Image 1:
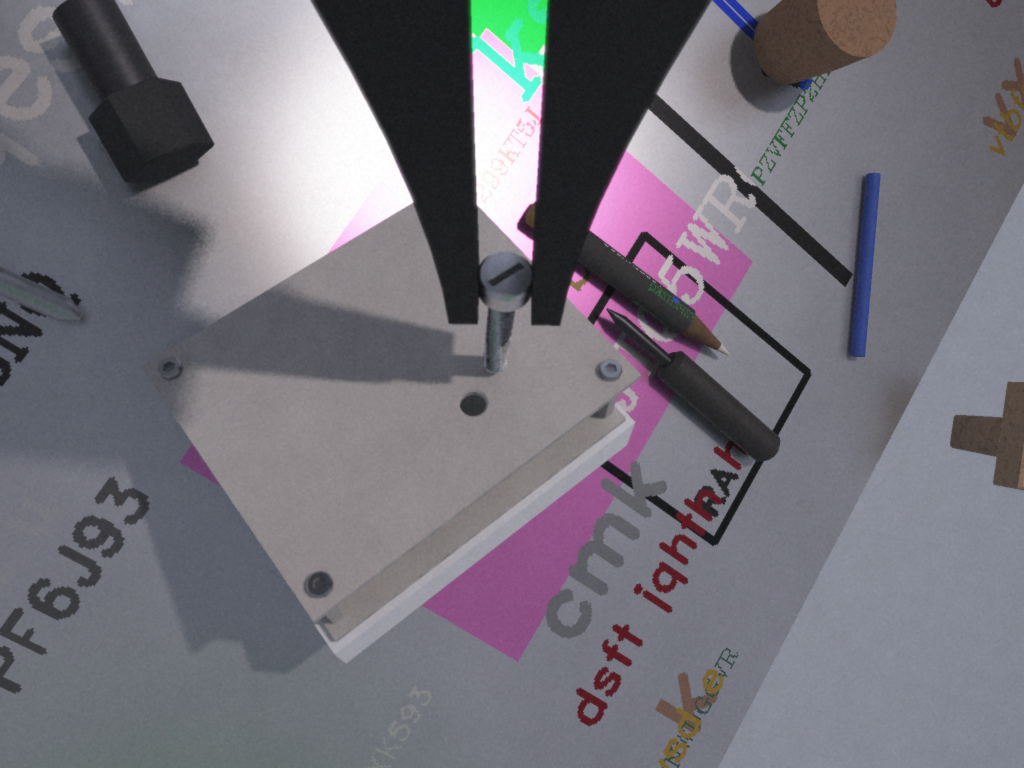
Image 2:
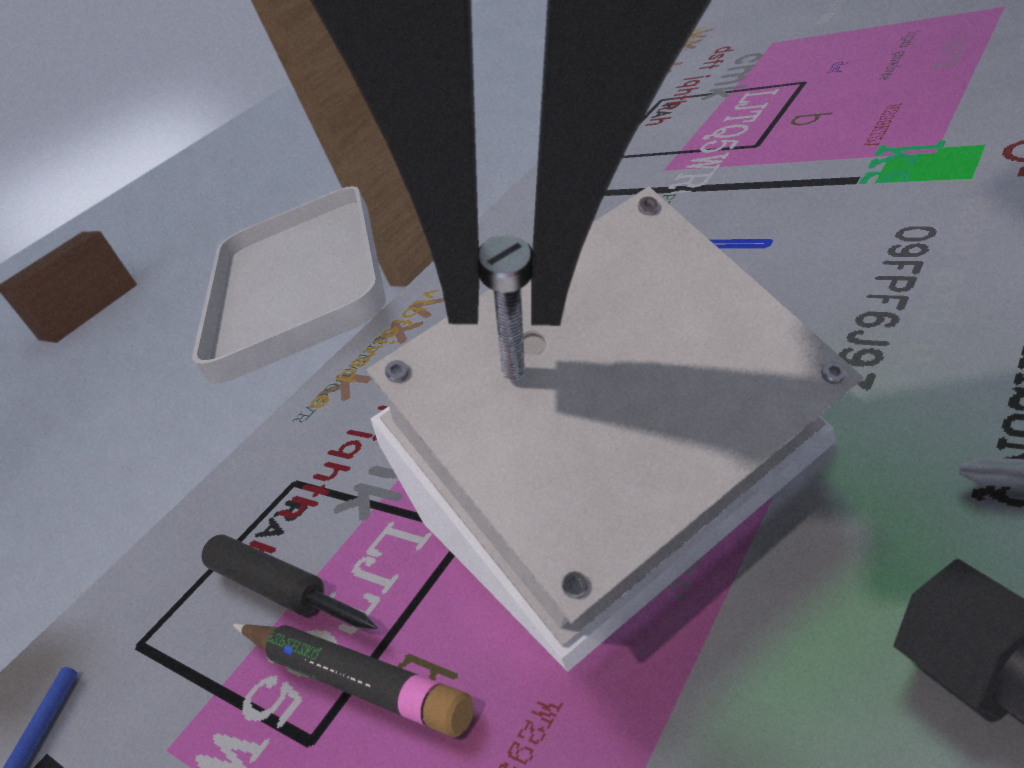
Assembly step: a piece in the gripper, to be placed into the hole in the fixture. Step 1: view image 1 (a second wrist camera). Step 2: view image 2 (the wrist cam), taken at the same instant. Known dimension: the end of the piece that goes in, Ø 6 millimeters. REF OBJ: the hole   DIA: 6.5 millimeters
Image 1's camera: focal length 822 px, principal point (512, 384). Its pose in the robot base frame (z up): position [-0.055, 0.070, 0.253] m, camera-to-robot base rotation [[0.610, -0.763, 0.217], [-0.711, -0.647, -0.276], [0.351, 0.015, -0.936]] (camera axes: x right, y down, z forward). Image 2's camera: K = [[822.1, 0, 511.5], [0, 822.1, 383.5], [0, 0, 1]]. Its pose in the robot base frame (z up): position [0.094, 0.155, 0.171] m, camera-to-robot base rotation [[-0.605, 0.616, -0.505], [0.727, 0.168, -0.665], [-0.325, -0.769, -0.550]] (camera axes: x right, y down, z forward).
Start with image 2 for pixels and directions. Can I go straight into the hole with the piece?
No. Tilt the piece's back end 3° right and 4° to the near side, pivoting on its tip. Shift the piece 5 mm right and 10 mm to the far side. Then guide it straight in.
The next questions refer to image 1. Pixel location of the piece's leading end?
(494, 362)
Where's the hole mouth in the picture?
(472, 403)
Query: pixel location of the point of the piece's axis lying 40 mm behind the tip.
(505, 282)
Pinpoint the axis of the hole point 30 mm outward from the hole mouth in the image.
(469, 343)
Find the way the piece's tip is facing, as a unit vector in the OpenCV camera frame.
[-0.07, 0.38, 0.92]
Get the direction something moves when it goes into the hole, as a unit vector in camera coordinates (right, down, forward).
[-0.02, 0.44, 0.90]
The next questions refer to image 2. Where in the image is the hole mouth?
(533, 342)
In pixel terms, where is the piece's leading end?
(513, 370)
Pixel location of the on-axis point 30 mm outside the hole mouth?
(538, 273)
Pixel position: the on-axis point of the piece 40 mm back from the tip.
(505, 264)
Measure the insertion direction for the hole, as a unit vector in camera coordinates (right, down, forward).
[-0.02, 0.47, 0.88]
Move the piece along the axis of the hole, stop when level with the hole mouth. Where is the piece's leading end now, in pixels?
(513, 376)
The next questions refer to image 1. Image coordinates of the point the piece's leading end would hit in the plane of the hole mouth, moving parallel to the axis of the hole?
(494, 367)
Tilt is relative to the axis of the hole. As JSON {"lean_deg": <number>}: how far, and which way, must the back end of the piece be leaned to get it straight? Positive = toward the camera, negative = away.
{"lean_deg": -4}
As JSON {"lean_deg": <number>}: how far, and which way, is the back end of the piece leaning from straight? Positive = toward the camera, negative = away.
{"lean_deg": 4}
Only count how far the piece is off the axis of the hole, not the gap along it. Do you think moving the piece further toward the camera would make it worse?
No
